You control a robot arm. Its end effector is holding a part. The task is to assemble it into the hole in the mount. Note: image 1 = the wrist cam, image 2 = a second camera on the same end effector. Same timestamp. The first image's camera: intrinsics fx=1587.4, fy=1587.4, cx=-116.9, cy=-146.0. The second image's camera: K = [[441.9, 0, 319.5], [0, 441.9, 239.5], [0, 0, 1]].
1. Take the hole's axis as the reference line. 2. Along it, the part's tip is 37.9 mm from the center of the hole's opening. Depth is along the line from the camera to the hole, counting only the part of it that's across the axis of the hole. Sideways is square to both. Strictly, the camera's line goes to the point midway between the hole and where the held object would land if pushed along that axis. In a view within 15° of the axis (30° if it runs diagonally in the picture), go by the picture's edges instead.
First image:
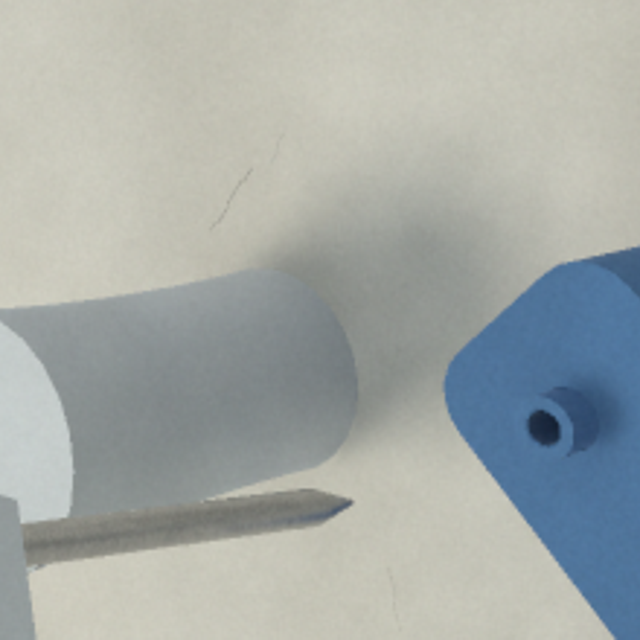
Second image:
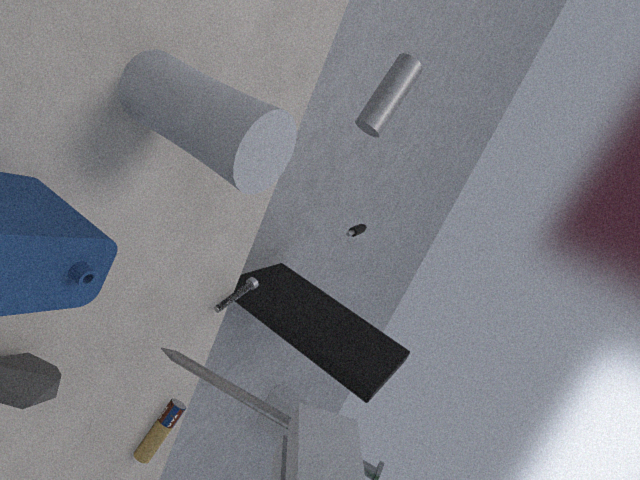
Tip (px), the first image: [351, 502]
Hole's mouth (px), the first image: [543, 428]
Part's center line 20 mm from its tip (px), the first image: [185, 524]
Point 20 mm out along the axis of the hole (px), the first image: [446, 463]
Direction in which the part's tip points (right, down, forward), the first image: [0.86, 0.11, 0.50]
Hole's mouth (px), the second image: [88, 279]
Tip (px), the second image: [161, 348]
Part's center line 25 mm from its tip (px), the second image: [231, 389]
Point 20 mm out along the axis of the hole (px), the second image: [125, 313]
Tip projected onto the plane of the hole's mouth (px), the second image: [86, 280]
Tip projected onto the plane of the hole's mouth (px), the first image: [548, 430]

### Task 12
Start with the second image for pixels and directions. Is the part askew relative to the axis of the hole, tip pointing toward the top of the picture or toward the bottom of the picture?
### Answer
Down

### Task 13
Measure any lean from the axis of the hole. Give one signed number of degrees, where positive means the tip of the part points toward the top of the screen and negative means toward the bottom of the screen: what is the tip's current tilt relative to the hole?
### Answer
-10

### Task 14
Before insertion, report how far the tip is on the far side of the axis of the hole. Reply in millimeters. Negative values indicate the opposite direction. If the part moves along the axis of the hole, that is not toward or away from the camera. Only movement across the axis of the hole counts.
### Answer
-0.1

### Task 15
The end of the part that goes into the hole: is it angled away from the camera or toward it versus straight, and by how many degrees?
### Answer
Toward the camera, 5°

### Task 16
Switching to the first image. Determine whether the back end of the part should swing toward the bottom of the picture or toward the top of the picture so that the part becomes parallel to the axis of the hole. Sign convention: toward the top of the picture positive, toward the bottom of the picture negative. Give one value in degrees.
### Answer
-8

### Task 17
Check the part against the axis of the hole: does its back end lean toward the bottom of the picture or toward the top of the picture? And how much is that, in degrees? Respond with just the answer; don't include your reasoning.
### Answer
Up, 8 degrees

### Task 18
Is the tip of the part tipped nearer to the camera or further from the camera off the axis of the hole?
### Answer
Nearer

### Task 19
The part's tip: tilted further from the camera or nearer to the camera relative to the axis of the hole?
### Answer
Nearer
